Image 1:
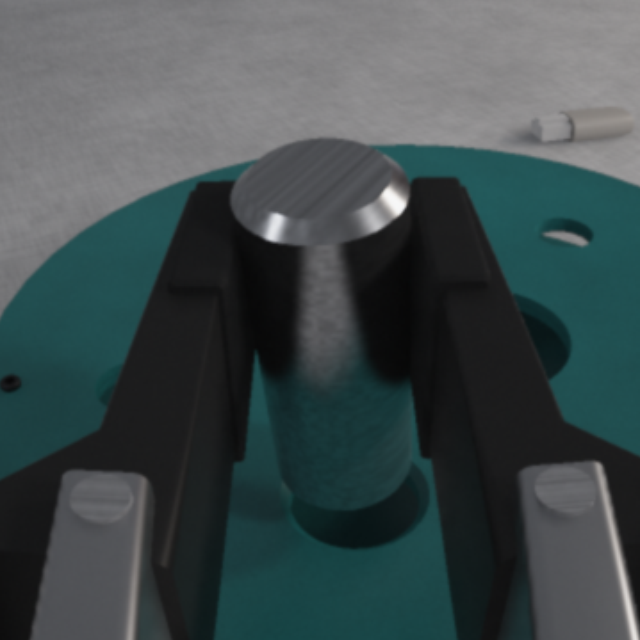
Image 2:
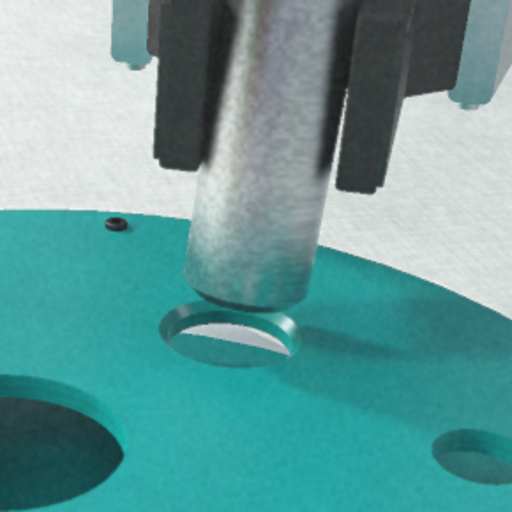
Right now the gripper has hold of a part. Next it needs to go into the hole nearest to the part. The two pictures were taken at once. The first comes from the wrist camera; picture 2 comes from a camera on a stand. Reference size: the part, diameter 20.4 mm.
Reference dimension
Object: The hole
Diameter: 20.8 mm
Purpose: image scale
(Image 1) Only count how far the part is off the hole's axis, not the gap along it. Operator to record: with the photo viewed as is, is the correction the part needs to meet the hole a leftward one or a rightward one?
Rightward

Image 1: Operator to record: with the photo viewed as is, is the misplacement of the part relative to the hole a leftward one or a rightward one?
Leftward

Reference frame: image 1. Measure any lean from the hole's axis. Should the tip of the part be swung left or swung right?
It should be swung left.

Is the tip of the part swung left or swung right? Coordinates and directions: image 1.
It's swung right.

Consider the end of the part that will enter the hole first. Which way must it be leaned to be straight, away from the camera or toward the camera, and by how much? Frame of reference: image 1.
Toward the camera, 8°

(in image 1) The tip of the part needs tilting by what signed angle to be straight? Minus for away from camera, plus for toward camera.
+8°
